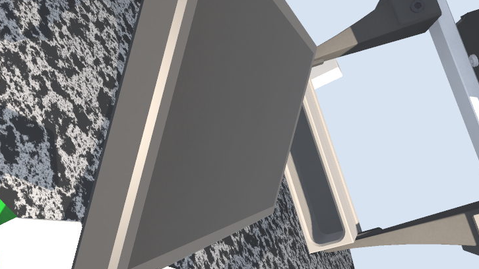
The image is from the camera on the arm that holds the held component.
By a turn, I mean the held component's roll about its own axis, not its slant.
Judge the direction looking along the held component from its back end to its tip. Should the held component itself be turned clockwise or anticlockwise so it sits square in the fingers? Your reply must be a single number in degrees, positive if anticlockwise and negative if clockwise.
12
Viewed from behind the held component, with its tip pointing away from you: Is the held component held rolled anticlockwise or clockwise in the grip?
Clockwise
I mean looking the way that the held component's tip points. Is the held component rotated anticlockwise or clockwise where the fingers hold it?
Clockwise
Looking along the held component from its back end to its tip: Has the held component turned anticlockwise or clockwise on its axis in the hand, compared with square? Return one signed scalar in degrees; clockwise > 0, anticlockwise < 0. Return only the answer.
12
